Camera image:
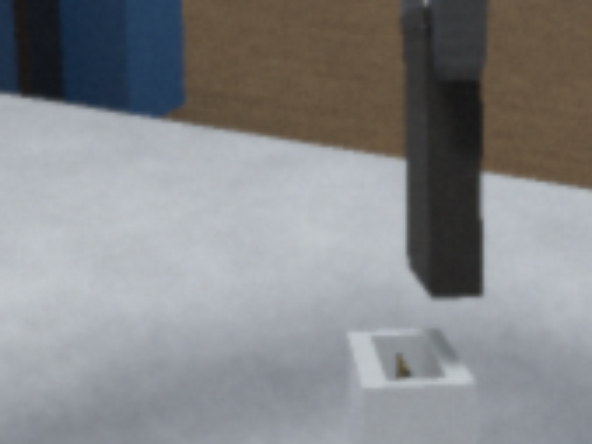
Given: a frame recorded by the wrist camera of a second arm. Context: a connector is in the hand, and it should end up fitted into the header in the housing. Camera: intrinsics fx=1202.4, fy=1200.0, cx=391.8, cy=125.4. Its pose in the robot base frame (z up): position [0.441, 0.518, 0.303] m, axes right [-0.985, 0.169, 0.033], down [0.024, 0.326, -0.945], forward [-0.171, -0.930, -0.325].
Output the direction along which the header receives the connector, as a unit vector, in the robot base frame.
[0.00, 0.30, -0.96]
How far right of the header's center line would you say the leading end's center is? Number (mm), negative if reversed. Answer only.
4
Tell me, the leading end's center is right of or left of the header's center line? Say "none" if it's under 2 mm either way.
Right
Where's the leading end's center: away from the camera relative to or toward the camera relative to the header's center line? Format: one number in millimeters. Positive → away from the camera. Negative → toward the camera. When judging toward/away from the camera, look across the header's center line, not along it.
0
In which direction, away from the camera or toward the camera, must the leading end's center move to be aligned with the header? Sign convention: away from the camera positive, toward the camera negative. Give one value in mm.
0
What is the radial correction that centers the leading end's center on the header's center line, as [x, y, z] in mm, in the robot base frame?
[4.2, -0.4, -0.1]
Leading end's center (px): [442, 281]
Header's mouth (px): [405, 355]
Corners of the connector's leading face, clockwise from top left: [407, 268], [453, 266], [483, 297], [429, 299]
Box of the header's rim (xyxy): [369, 333, 447, 380]
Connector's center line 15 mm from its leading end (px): [440, 145]
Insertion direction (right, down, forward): [0.02, 1.00, 0.04]
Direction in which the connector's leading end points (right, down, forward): [0.02, 1.00, 0.04]
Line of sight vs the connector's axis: 81 degrees
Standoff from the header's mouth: 8 mm
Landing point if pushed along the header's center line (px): [443, 353]
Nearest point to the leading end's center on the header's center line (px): [404, 283]
